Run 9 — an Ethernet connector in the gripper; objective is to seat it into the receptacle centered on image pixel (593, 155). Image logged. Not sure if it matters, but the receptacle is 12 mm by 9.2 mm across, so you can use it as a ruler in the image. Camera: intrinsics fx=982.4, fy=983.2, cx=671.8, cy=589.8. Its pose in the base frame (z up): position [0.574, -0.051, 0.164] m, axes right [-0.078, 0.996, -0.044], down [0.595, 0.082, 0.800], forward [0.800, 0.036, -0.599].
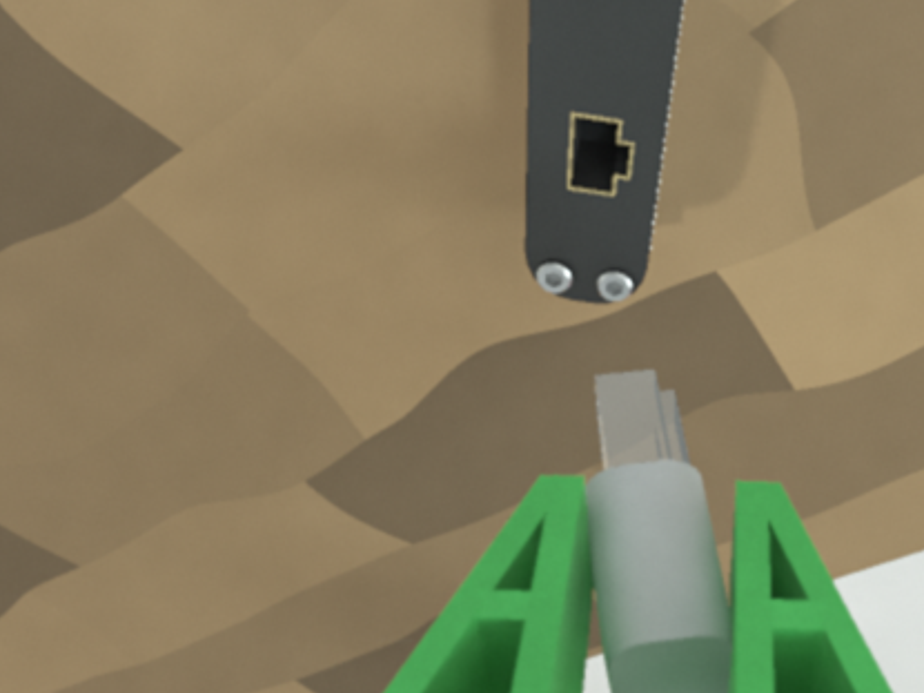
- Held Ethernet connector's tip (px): (626, 409)
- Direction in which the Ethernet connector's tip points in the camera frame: [-0.15, -0.81, 0.57]
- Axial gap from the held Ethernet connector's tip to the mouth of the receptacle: 64 mm
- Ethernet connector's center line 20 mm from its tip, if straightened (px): (612, 544)
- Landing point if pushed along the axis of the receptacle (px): (656, 120)

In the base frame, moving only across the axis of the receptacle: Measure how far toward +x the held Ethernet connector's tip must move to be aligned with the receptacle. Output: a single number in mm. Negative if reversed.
7

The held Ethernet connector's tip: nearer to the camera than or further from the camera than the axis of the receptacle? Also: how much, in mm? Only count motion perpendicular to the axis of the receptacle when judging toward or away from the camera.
Nearer, 8 mm

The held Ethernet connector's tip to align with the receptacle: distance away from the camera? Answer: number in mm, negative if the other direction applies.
8

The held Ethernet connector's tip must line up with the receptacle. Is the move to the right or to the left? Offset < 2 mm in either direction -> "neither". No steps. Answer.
Left

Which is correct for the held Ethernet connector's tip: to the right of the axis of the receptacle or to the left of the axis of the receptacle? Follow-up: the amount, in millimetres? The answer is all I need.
Right, 9 mm

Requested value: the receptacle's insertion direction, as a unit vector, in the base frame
[0.00, 0.00, -1.00]

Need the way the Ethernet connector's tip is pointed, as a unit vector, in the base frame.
[-0.01, -0.19, -0.98]

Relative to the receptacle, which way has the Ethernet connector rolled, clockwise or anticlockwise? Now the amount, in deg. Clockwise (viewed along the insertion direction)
Anticlockwise, 8°

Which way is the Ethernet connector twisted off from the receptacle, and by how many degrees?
Counterclockwise, 8°

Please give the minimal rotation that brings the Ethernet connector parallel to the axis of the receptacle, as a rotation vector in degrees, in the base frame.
[11, -1, 0]

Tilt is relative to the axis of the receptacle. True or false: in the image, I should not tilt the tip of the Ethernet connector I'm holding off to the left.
True

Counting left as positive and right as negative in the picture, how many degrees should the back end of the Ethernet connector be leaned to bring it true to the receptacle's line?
11°
